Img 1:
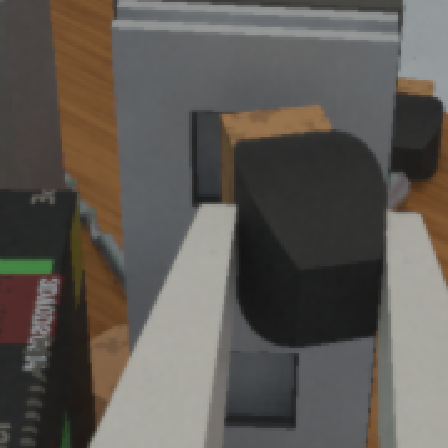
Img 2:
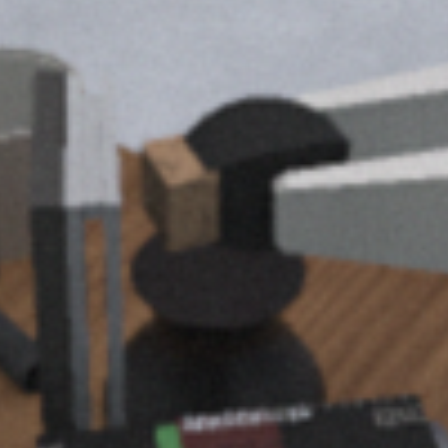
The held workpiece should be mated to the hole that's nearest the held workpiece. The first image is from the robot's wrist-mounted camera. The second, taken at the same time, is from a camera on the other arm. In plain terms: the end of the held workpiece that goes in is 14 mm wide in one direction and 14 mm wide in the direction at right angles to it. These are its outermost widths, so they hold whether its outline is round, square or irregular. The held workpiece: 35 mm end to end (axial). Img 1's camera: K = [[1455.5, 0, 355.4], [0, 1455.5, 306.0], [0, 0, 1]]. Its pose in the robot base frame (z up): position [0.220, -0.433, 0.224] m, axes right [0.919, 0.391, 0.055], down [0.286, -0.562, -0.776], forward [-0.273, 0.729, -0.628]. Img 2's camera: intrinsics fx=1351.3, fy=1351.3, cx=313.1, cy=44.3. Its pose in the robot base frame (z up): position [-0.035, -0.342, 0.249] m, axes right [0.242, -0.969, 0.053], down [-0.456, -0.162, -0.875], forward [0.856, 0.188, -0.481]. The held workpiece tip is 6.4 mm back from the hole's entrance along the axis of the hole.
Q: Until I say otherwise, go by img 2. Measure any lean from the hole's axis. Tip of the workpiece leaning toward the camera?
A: Yes
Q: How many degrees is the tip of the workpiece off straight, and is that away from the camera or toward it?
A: 13.8°, toward the camera
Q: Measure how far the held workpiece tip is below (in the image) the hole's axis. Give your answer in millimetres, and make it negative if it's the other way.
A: -7.0
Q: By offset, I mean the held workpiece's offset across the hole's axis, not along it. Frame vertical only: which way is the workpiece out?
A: Toward the top
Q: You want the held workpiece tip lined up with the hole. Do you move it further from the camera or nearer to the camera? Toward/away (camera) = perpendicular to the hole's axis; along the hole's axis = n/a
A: further
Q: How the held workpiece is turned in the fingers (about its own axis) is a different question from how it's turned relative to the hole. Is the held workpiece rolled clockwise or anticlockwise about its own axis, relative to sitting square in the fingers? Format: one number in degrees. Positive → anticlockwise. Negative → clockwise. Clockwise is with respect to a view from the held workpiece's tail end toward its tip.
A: 0.0
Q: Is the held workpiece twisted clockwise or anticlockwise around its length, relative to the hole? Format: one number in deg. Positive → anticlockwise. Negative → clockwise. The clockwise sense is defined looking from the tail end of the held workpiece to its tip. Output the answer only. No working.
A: 0.0
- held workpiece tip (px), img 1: (268, 150)
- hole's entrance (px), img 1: (248, 162)
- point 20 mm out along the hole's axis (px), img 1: (239, 243)
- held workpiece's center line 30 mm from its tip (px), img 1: (326, 279)
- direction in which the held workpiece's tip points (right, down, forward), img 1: [-0.29, -0.62, 0.73]
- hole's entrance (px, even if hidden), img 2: (118, 239)
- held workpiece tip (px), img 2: (154, 197)
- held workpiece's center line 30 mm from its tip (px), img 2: (310, 162)
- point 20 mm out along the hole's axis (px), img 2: (234, 233)
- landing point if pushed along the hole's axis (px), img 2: (117, 198)
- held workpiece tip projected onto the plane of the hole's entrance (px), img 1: (270, 126)
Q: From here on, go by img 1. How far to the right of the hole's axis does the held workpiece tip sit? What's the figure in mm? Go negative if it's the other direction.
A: 2.7
